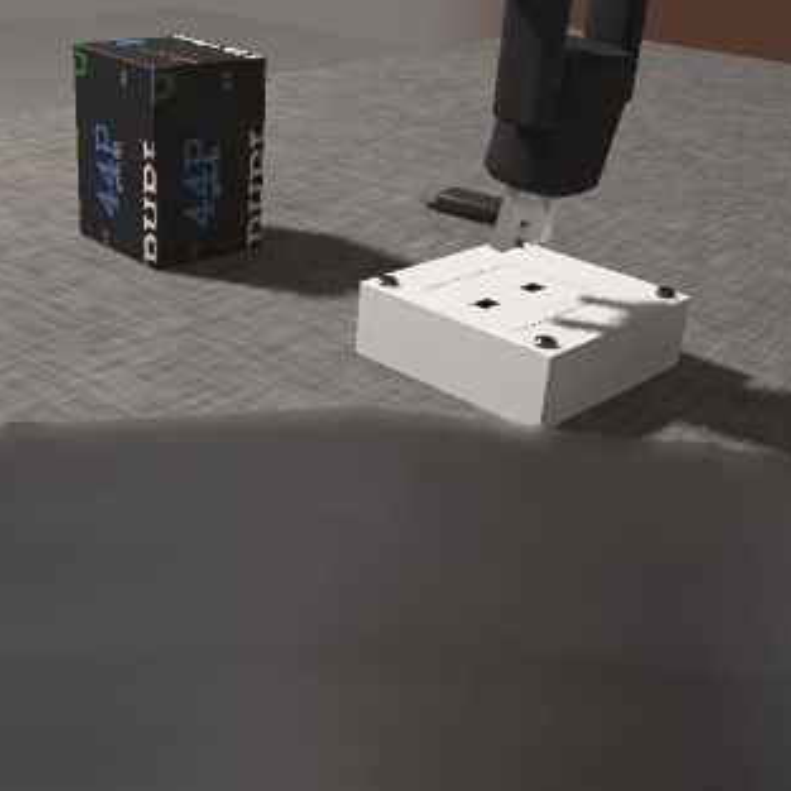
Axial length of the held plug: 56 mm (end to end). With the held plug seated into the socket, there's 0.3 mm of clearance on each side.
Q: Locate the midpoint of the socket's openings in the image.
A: (510, 295)

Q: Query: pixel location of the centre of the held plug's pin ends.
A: (518, 245)

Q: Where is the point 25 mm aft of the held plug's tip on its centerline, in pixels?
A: (546, 158)

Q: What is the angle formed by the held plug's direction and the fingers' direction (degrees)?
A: 10

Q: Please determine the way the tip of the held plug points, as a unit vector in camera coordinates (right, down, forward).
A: [-0.24, 0.88, 0.41]

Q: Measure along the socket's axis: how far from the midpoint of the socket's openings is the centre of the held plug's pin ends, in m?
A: 0.0162 m

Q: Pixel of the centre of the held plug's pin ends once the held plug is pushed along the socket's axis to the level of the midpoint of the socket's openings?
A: (511, 300)

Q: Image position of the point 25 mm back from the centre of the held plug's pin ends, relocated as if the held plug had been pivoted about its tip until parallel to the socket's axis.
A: (530, 156)

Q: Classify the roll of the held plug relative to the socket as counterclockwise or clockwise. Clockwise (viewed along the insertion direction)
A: counterclockwise

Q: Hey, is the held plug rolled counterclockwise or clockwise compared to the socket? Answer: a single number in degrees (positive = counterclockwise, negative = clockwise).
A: 8

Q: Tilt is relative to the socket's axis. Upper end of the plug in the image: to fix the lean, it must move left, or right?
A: left

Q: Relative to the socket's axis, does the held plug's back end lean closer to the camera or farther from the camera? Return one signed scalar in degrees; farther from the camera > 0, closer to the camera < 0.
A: 2

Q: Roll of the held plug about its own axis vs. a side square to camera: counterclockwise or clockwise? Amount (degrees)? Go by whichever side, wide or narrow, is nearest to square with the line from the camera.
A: 24 degrees clockwise

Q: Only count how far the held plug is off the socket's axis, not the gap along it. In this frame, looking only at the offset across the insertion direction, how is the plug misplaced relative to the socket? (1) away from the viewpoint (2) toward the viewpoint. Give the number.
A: 2

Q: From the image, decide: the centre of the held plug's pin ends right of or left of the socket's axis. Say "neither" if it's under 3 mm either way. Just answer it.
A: neither

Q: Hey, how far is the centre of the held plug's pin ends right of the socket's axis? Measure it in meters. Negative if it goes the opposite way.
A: 0.0006
